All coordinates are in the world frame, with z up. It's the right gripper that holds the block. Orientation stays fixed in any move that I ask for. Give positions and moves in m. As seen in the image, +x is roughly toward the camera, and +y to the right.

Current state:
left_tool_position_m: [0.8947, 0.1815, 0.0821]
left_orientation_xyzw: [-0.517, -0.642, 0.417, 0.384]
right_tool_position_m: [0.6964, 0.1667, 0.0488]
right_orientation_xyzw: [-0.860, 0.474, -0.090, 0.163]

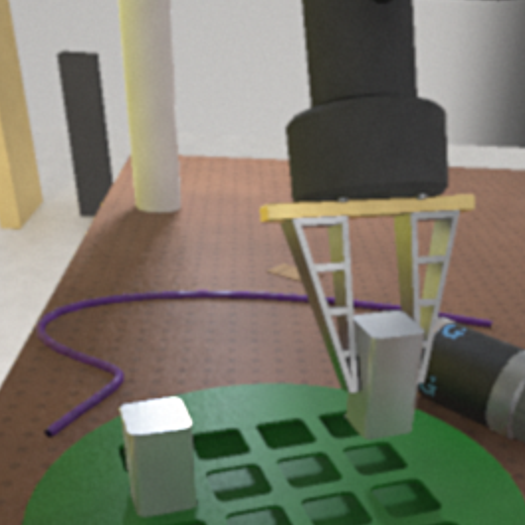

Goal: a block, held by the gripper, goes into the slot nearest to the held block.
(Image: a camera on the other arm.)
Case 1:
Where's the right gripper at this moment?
[0.6964, 0.1667, 0.0488]

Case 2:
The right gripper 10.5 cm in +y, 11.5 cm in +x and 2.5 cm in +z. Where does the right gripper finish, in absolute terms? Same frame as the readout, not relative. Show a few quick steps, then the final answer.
Now at [0.6964, 0.1667, 0.0488]
Move by [0.1150, 0.1050, 0.0250]
x: 0.6964 + 0.1150 = 0.8114
y: 0.1667 + 0.1050 = 0.2717
z: 0.0488 + 0.0250 = 0.0738
So: [0.8114, 0.2717, 0.0738]
